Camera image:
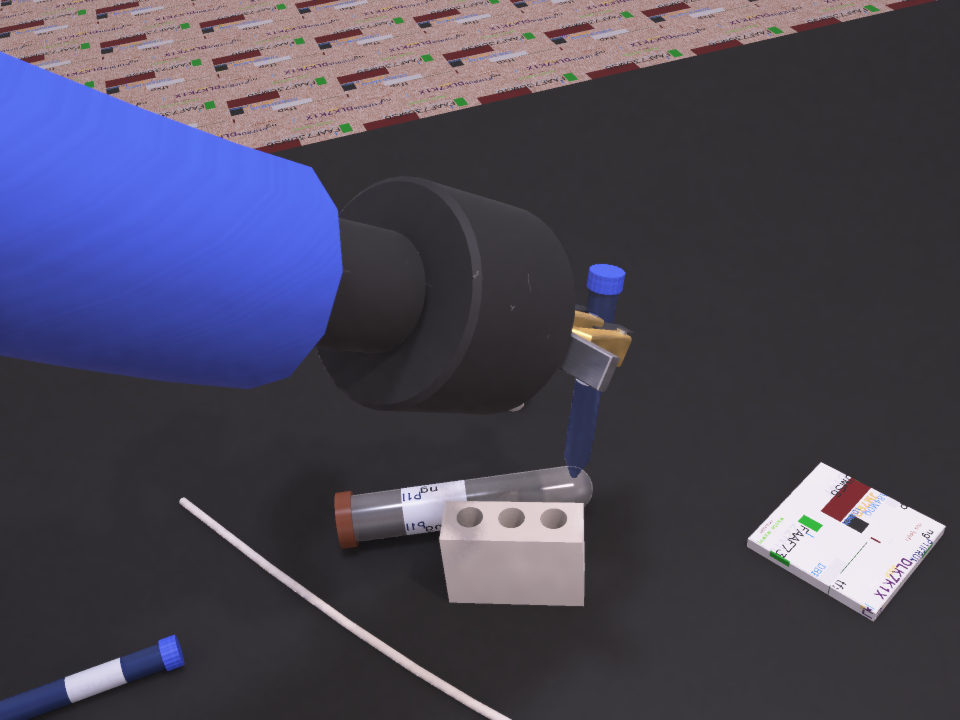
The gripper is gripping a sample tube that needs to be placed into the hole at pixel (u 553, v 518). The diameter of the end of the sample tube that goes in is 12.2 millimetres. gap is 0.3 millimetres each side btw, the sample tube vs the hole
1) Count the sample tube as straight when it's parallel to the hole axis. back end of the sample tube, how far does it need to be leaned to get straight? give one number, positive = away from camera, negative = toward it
-13.5°

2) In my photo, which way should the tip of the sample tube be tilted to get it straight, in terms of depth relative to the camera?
Away from the camera

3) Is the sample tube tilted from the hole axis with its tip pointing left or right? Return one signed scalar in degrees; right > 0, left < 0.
-9.6

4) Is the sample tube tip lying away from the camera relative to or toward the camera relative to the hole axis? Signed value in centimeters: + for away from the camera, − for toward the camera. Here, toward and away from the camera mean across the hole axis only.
0.90

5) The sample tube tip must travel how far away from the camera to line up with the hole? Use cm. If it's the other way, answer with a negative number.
-0.90
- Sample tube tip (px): (573, 476)
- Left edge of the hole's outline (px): (540, 519)
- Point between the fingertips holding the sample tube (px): (603, 328)
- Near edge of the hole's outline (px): (554, 529)
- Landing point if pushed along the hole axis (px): (574, 503)
